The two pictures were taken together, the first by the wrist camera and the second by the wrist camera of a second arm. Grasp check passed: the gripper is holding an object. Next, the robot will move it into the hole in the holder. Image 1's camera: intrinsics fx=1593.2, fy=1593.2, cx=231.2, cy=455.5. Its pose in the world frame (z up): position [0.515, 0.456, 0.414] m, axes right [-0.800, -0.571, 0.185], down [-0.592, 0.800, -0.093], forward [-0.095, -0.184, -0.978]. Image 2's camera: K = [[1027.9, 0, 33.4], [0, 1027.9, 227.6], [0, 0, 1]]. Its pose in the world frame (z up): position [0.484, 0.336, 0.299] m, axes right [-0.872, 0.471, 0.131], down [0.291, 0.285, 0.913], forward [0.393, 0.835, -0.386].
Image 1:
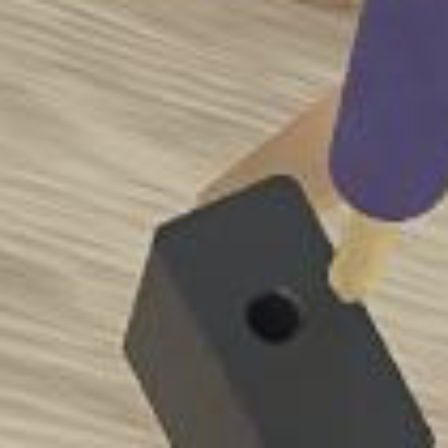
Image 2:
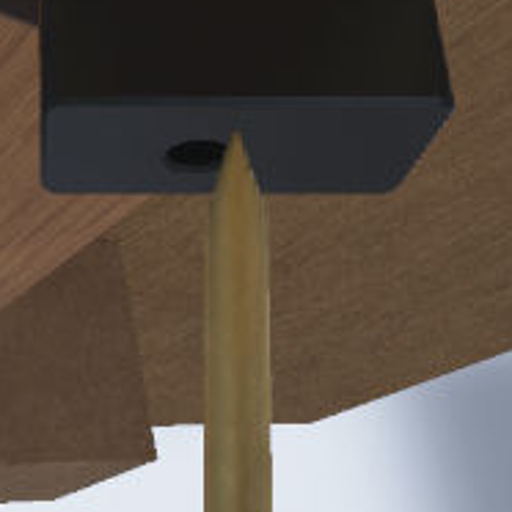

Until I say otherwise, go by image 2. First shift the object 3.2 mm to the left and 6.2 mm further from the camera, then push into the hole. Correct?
Not yet. Swing the object's tail end 4° to the right and 5° nearer to the camera, pivoting on its tip. Then make that move, and guide it straight in.

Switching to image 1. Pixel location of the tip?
(346, 300)

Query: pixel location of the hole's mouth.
(275, 315)

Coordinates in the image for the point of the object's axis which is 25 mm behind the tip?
(377, 203)

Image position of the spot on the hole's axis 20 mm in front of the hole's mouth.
(315, 244)

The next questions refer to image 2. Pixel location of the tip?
(235, 133)

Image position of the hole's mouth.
(197, 157)

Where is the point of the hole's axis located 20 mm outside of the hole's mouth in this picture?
(214, 387)

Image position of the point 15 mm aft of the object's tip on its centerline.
(236, 321)

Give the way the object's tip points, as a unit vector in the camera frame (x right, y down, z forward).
[0.06, -0.95, 0.32]

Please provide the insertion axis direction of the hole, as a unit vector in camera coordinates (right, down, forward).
[0.00, -0.91, 0.41]

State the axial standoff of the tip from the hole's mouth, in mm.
1.5 mm

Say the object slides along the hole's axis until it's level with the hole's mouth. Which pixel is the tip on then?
(234, 116)

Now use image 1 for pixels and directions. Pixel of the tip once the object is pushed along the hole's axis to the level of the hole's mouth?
(343, 305)
